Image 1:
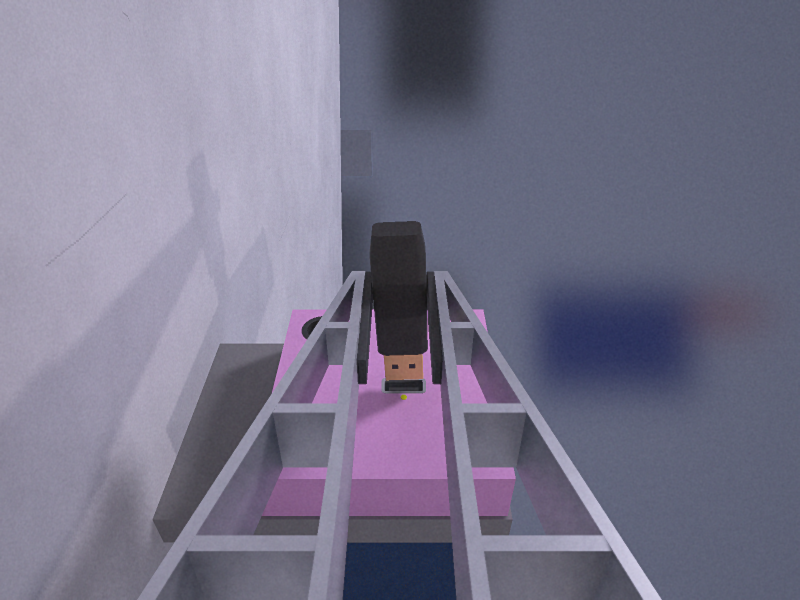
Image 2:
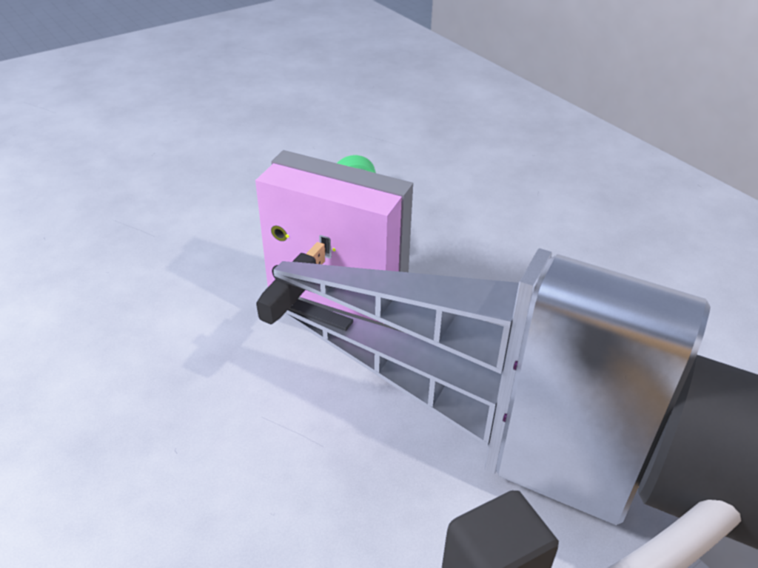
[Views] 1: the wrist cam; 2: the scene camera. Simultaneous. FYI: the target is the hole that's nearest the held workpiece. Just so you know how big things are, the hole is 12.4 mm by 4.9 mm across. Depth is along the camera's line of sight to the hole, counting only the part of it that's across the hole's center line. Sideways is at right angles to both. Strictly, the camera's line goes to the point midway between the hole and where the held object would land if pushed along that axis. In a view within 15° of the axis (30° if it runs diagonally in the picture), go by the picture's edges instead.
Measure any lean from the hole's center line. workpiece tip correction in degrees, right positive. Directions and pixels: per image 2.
-2

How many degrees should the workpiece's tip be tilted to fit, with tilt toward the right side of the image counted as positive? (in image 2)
-2°

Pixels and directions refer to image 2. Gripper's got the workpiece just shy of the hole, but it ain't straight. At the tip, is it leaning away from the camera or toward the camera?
Toward

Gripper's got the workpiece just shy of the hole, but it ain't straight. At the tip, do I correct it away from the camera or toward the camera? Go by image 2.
Away

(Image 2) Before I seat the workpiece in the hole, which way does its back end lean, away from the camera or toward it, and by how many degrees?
Away from the camera, by 5 degrees.
